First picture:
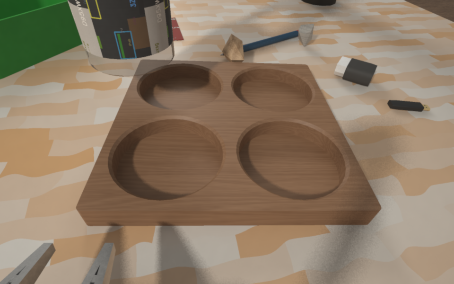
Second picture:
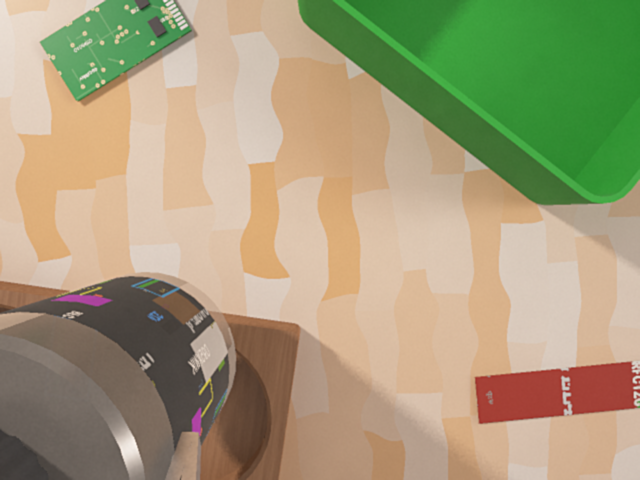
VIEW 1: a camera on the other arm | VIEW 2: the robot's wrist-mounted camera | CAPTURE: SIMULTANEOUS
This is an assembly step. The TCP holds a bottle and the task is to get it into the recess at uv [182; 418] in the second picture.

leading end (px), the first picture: x=133, y=56
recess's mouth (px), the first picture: x=180, y=84
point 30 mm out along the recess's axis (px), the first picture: x=178, y=52
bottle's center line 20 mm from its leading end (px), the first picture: x=128, y=31
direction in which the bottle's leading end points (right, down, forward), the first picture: [-0.05, 0.72, 0.70]
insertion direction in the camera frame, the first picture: [-0.05, 0.72, 0.70]
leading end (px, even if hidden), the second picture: x=149, y=357
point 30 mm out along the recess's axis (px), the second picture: x=159, y=451
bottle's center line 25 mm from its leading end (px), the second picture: x=122, y=380
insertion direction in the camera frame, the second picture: [0.00, -0.05, 1.00]
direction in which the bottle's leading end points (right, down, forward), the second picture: [0.00, -0.05, 1.00]
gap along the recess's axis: 29 mm
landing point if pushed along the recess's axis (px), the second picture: x=173, y=338
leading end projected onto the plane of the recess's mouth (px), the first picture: x=140, y=88

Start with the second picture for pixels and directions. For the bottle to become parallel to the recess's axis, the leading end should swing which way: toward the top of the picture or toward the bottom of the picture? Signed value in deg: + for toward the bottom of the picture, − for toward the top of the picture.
0

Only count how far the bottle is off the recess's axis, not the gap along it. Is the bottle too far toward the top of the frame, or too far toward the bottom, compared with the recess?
Too far toward the top

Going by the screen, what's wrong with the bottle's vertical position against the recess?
It's high

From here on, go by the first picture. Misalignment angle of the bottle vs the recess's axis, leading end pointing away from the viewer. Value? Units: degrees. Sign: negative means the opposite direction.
0
